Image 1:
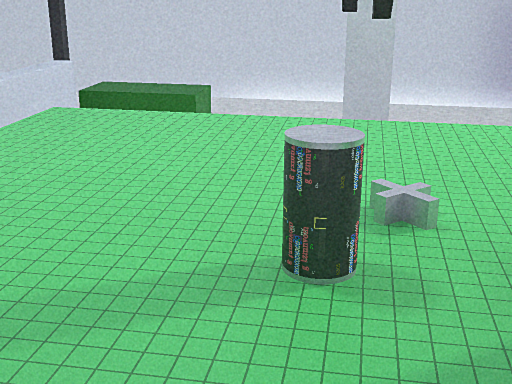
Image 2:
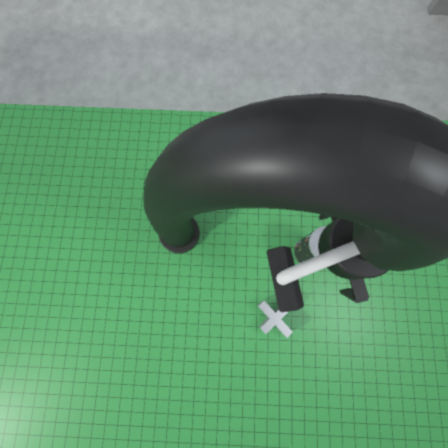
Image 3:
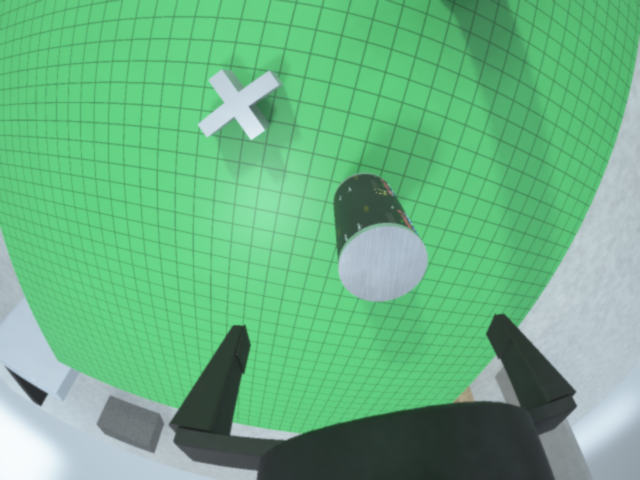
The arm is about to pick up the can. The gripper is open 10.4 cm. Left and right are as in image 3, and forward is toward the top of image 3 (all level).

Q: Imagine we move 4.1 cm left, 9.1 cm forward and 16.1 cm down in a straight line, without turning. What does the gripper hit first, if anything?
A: Nothing
